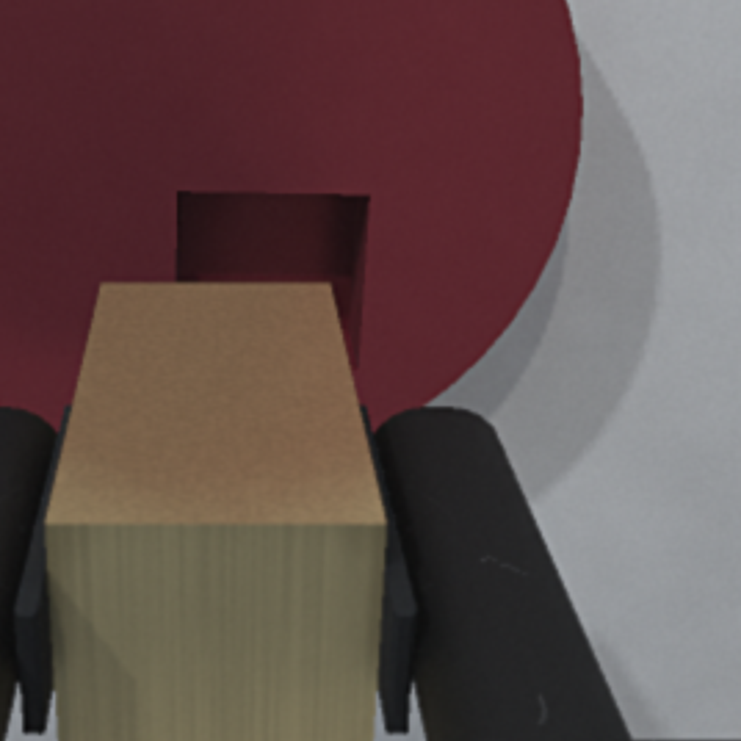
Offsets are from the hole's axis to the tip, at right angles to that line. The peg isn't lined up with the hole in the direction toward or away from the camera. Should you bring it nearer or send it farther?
Nearer
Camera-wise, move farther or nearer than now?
Nearer
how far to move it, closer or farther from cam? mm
closer, 0.9 mm
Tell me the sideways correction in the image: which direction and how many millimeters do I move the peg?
Right, 7.7 mm
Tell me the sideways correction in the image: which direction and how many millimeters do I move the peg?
Right, 7.7 mm
